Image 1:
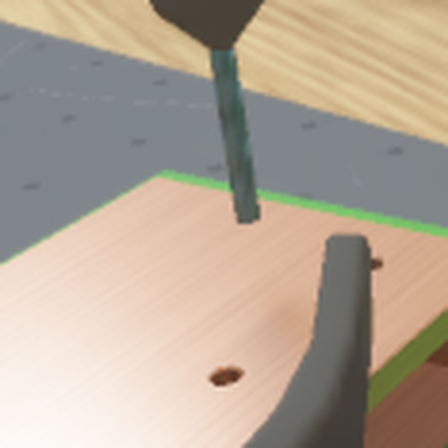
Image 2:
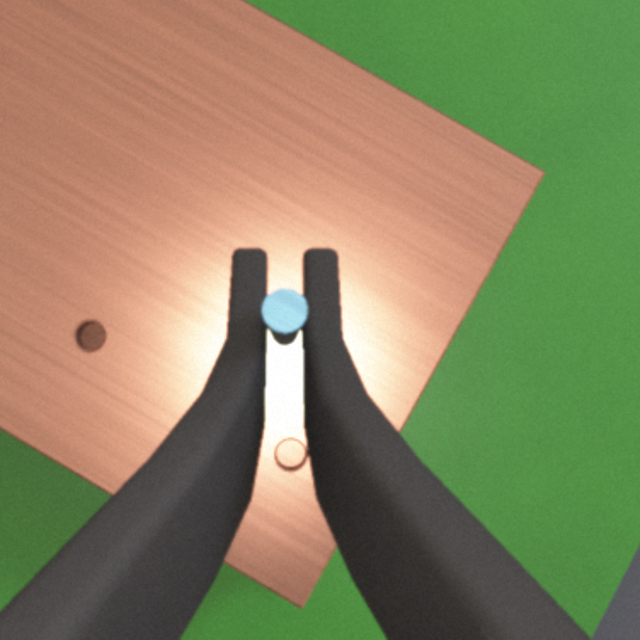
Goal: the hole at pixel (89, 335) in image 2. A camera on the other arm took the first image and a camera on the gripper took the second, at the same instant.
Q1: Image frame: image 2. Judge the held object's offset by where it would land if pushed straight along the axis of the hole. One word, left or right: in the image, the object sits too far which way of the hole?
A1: right
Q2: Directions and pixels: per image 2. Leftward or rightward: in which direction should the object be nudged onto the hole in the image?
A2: Leftward
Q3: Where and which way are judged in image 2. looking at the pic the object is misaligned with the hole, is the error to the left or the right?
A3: to the right
